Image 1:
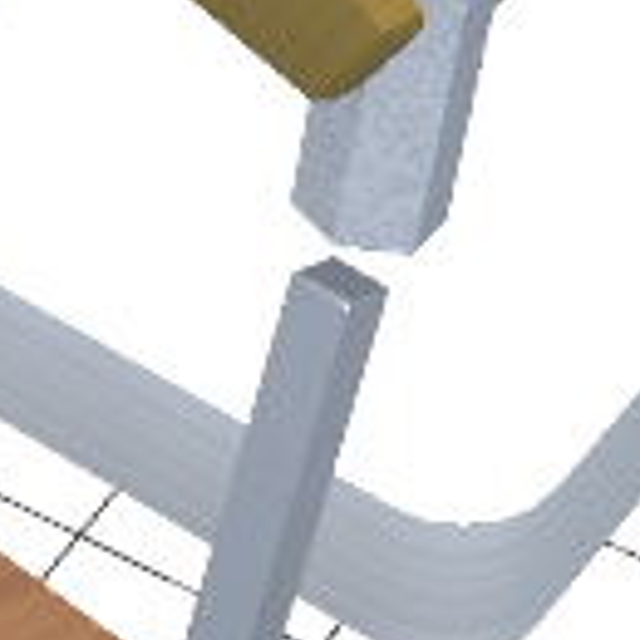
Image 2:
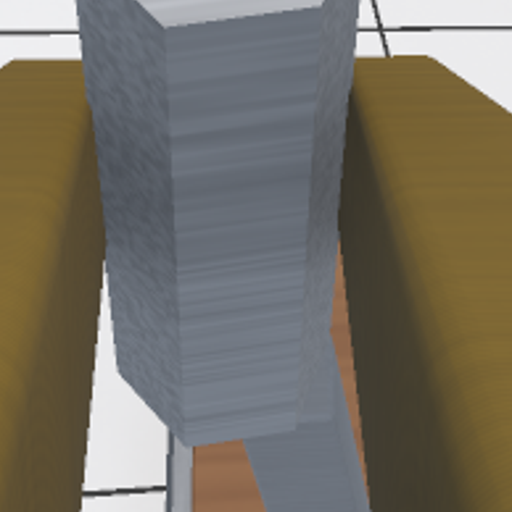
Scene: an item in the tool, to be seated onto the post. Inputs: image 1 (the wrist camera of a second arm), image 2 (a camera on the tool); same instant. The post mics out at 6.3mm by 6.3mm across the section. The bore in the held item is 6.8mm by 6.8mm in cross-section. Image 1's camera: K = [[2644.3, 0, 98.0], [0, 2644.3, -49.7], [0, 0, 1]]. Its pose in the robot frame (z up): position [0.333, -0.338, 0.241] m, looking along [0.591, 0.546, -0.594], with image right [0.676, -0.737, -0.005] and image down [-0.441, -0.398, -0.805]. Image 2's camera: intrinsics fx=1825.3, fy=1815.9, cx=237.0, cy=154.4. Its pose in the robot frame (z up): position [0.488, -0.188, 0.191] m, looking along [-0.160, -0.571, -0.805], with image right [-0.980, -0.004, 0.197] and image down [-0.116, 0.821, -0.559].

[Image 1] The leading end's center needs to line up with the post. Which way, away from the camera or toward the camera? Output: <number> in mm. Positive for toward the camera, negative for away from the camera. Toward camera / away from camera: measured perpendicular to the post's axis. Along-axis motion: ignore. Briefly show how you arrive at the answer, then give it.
Image 1: leading end at (368, 214), post at (341, 278)
Image 2: leading end at (224, 358), post at (283, 376)
Let g be the gap along the axis, d the offset away from image 1's camera, and s the offset to the right in image 1
s ≈ 0.6 mm
In image 1 it looks 5.8 mm out along the axis: 0.9 g + 0.44 d = 5.8
In image 2 it looks -3.3 mm across the axis (right is positive): -0.97 d - 0.26 s = -3.3
Solving: g = 4.9 mm, d = 3.2 mm
Answer: 3.2
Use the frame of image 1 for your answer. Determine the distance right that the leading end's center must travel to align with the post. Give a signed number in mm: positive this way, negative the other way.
-0.6
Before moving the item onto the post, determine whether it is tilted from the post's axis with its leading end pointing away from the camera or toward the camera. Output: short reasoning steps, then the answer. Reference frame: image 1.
Leading end at (368, 214)
10 mm back along its center line: (388, 112)
If it were straight, that would be at (399, 108)
The difference has a component of 6.1 px toward the camera
At about 4.68 px/mm, that's 6.1 / 4.68 = 1.3 mm
Its tail end leans asin(1.3 / 10) = 7° that way, so its leading end points away from the camera
Answer: away
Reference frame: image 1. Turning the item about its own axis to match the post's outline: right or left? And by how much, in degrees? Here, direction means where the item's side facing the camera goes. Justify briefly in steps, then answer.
Across its leading end, its midline runs from (307, 188) to (429, 240)
Matched to the post, that would run from (313, 183) to (423, 245)
So it's rolled about 10° right
Answer: left, 10°
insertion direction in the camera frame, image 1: [-0.23, 0.91, 0.36]
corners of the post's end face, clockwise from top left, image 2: (235, 336), (331, 329), (334, 417), (234, 423)
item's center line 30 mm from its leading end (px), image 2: (221, 66)
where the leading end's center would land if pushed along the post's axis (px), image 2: (235, 393)
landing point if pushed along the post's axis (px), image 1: (352, 264)
